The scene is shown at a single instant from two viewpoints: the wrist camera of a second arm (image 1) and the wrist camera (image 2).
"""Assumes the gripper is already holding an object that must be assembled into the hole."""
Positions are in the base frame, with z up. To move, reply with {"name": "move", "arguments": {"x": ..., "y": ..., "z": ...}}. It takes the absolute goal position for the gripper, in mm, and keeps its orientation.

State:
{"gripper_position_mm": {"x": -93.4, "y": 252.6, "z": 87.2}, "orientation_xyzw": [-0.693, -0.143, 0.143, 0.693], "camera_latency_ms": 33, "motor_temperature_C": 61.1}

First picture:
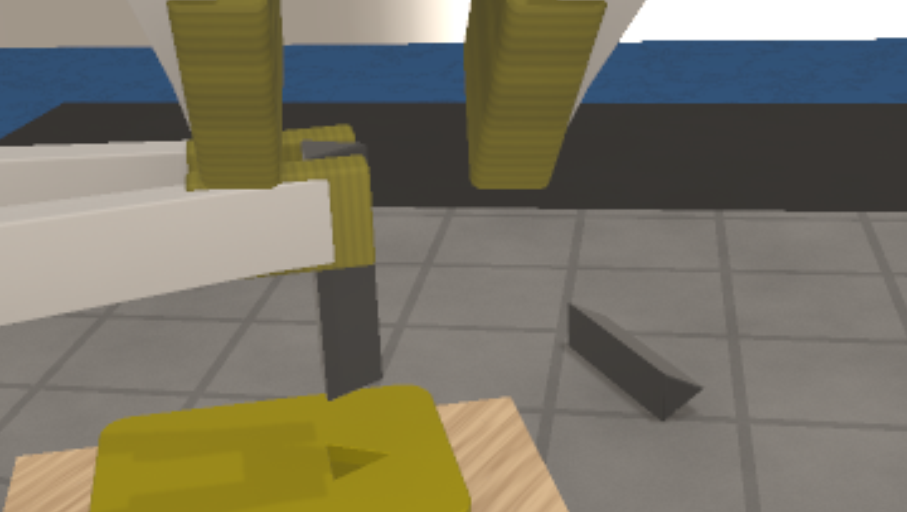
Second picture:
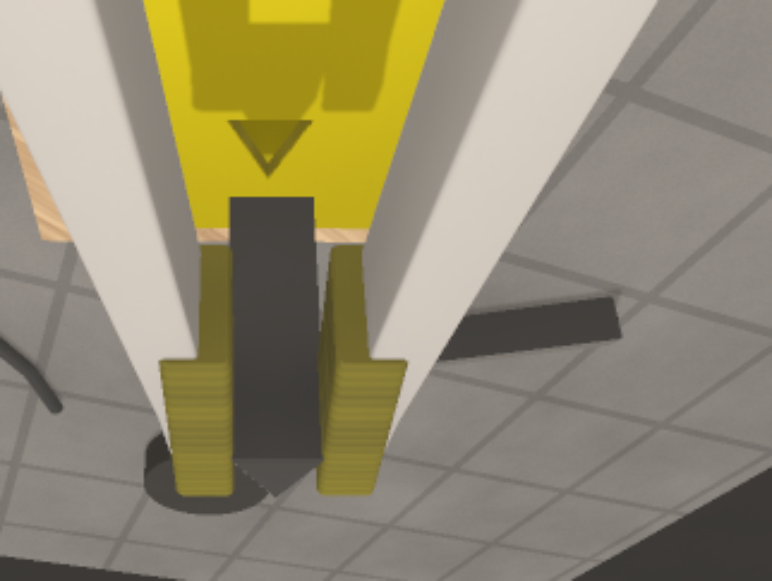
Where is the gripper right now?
{"x": -93.4, "y": 252.6, "z": 87.2}
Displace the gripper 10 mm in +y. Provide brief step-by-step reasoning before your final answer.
Now at {"x": -93.4, "y": 252.6, "z": 87.2}
Move by {"x": 0.0, "y": 10.0, "z": 0.0}
x: -93.4 + 0.0 = -93.4
y: 252.6 + 10.0 = 262.6
z: 87.2 + 0.0 = 87.2
=> {"name": "move", "arguments": {"x": -93.4, "y": 262.6, "z": 87.2}}
